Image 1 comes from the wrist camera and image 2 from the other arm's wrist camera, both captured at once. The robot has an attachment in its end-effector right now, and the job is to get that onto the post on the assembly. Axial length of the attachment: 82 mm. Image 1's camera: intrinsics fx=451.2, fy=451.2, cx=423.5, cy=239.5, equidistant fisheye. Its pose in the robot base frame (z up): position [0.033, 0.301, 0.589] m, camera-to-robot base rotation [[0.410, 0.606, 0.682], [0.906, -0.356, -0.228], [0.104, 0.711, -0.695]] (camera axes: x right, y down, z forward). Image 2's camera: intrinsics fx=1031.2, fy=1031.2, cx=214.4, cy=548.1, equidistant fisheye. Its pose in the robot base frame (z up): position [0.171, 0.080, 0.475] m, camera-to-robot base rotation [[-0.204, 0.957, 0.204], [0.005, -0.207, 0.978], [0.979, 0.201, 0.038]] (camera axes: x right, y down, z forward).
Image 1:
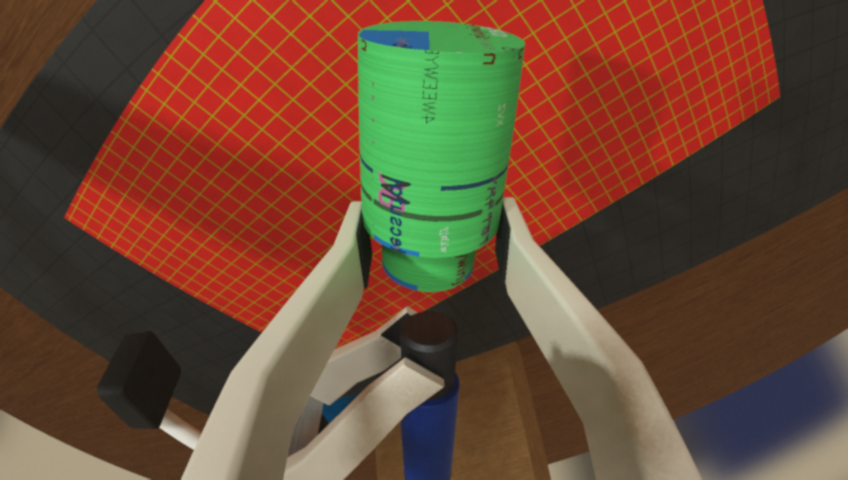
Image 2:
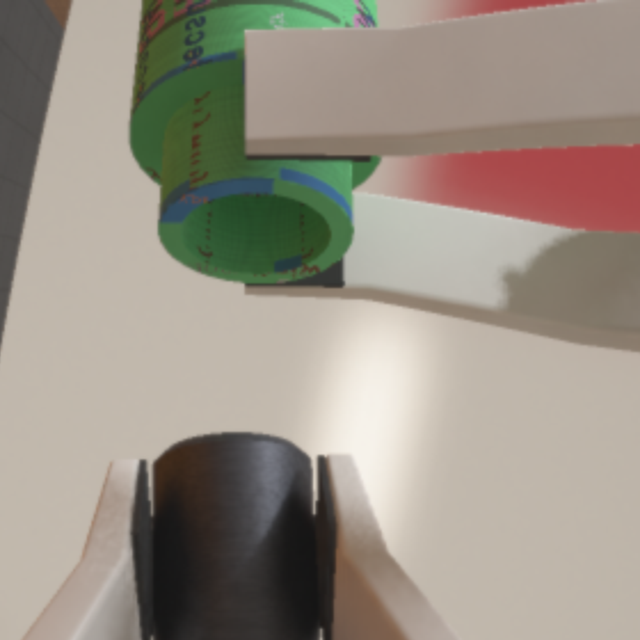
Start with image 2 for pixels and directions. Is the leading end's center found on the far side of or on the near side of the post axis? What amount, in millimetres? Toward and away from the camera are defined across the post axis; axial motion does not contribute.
0.6 mm to the near side
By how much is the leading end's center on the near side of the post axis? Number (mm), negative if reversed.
+0.6
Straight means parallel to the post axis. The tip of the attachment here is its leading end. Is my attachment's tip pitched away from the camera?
No.
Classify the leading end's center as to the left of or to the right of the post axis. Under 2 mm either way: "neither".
Right
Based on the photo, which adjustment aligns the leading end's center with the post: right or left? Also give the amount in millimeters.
5.2 mm left
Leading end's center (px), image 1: (427, 261)
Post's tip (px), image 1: (429, 327)
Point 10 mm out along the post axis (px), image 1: (429, 310)
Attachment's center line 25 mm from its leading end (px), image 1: (431, 204)
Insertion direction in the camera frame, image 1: [0.00, 0.83, 0.55]
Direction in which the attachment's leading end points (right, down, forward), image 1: [-0.04, 0.80, 0.60]
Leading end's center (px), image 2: (255, 235)
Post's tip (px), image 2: (231, 454)
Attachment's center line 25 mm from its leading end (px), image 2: (257, 125)
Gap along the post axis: 39.9 mm
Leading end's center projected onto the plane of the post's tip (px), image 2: (264, 452)
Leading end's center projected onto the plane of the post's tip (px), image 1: (427, 336)
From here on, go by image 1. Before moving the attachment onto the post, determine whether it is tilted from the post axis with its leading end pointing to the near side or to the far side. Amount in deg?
3 deg to the far side
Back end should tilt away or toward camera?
away
